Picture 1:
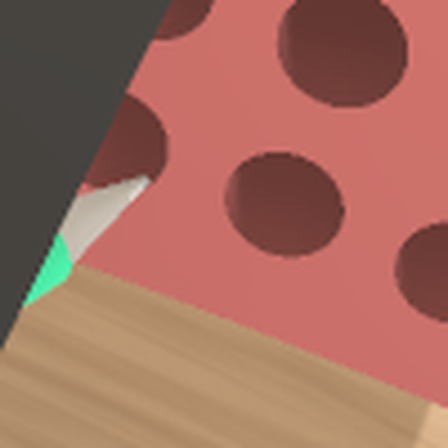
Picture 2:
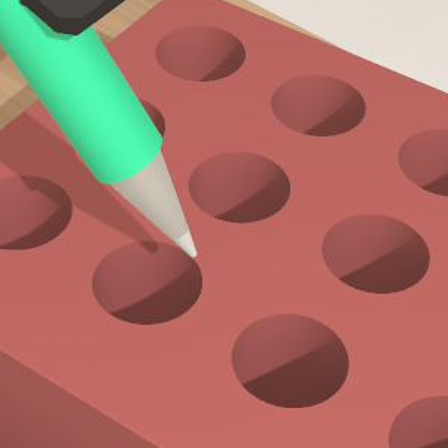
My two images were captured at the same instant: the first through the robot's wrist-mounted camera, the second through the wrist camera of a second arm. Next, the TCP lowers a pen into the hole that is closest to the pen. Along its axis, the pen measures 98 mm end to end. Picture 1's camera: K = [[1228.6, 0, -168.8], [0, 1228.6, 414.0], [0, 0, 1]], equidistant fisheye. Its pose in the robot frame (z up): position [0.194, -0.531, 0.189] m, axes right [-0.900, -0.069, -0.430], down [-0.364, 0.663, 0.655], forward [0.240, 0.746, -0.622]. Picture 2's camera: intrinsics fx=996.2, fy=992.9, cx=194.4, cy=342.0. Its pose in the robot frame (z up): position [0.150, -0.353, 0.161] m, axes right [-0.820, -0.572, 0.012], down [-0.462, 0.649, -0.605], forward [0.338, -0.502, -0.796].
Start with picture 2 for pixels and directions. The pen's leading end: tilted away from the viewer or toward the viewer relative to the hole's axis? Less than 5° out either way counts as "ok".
toward

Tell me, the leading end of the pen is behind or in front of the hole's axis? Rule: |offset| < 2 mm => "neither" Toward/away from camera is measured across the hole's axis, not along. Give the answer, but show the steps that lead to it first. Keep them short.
Picture 2: leading end at [193, 254], hole at [147, 281]
Picture 1: leading end at [146, 179], hole at [109, 141]
Let g be the gap along the axis, d the offset away from picture 2's camera, and s the offset to the right in picture 2
s ≈ 7.1 mm
In picture 2 it looks 3.7 mm out along the axis: 0.65 g + 0.76 d - 0.03 s = 3.7
In picture 1 it looks 2.1 mm out along the axis: 0.56 g - 0.56 d - 0.61 s = 2.1
Solving: g = 9.0 mm, d = -2.5 mm
So: in front

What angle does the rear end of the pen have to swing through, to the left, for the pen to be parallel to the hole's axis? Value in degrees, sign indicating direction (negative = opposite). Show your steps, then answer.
Leading end at [193, 254]
30 mm back along its center line: [87, 96]
If it were straight, that would be at [196, 93]
The difference has a component of 109.7 px to the left
At about 7.85 px/mm, that's 109.7 / 7.85 = 14.0 mm
Its rear end leans asin(14.0 / 30) = 28° that way, so its leading end points to the right
So: -28
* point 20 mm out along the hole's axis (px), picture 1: [69, 216]
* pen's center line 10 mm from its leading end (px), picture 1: [94, 211]
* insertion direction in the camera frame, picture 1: [0.43, -0.65, 0.62]
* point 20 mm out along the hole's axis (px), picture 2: [143, 189]
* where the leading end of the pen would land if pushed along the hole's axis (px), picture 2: [193, 293]
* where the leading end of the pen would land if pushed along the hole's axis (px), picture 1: [161, 146]
